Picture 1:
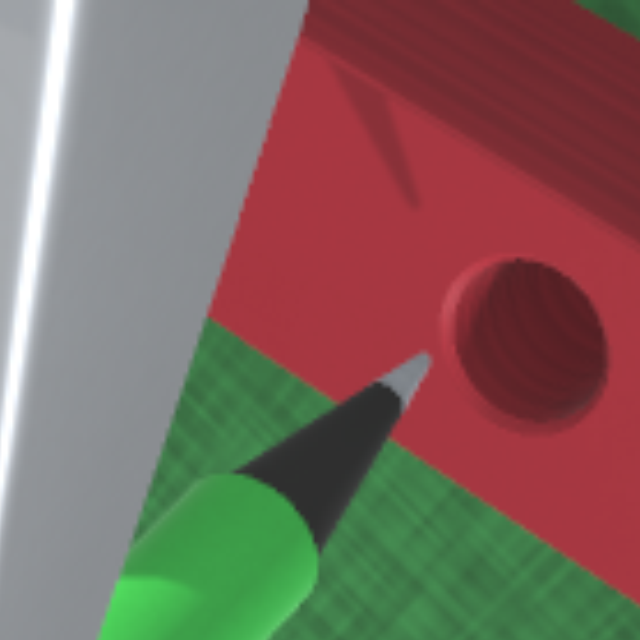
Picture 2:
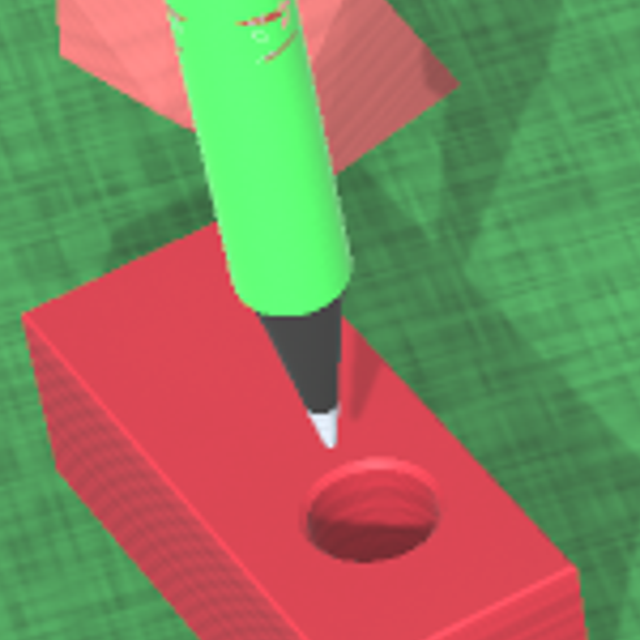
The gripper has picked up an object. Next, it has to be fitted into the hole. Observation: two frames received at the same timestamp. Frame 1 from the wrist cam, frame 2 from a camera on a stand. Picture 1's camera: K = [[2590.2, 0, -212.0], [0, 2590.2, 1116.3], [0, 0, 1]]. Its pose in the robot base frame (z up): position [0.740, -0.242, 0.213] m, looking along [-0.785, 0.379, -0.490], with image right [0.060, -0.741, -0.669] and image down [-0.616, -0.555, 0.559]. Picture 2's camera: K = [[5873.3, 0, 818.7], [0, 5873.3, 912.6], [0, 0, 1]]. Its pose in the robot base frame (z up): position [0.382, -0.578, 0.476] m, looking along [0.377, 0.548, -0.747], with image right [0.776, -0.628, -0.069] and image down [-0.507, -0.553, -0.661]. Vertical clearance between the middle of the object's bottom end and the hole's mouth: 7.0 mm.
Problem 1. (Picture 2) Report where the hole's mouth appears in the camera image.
(371, 510)
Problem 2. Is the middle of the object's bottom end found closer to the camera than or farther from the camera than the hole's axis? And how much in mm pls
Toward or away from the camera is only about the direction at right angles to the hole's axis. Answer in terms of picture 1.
3.2 mm farther
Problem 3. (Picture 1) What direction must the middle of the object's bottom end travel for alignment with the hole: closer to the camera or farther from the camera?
closer
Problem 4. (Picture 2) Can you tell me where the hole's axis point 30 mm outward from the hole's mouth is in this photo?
(336, 309)
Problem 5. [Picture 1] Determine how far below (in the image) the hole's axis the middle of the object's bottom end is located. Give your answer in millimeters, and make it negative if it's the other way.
-4.2
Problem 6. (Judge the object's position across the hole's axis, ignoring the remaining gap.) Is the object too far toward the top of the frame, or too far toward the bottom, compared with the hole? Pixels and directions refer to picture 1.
Too far toward the top
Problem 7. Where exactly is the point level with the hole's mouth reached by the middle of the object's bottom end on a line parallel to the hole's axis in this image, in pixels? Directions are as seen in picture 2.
(339, 488)
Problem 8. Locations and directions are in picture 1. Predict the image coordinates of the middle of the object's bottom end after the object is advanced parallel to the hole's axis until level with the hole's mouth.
(468, 325)
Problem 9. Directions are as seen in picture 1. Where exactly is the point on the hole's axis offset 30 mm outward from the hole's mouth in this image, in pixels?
(323, 501)
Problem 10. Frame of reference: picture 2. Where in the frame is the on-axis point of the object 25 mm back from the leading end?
(297, 293)
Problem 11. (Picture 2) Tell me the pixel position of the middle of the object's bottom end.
(330, 442)
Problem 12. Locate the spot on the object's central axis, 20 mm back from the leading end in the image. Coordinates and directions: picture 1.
(303, 485)
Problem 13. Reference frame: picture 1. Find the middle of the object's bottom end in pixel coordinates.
(424, 359)
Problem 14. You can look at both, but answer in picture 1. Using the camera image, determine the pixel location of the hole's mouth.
(522, 346)
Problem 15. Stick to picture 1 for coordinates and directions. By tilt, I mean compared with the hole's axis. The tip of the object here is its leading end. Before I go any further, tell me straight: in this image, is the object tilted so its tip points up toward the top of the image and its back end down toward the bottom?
Yes
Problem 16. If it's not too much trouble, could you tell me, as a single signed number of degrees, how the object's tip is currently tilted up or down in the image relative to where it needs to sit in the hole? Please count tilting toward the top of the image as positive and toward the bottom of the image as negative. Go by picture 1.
+6°
